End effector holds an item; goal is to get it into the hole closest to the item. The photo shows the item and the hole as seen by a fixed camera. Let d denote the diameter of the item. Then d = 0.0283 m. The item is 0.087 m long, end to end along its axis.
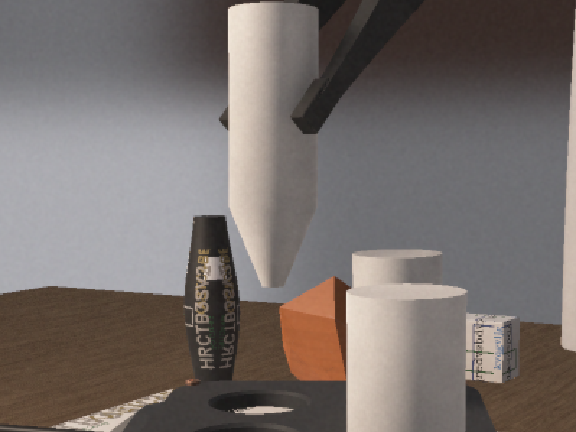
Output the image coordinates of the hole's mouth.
x=259, y=401

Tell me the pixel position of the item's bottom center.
x=273, y=286

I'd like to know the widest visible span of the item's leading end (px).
22

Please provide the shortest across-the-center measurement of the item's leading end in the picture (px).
2

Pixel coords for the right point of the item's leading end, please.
x=283, y=286

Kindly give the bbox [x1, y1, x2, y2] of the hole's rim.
[211, 390, 307, 412]

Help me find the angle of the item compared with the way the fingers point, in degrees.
40

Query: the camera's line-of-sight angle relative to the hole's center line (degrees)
77

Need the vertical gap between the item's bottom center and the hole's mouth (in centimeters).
3.70

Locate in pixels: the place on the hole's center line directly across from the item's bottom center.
x=257, y=288

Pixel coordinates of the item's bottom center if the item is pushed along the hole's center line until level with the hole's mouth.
x=275, y=398

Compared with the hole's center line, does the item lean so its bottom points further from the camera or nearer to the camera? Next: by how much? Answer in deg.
2 deg nearer

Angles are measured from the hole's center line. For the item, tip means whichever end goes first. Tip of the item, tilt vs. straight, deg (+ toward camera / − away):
2°

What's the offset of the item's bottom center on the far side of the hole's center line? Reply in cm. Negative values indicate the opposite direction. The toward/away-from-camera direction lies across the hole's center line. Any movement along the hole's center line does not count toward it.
0.40

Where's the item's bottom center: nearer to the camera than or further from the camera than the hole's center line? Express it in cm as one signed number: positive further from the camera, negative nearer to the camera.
0.40

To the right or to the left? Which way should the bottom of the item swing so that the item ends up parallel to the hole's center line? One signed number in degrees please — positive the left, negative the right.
-1
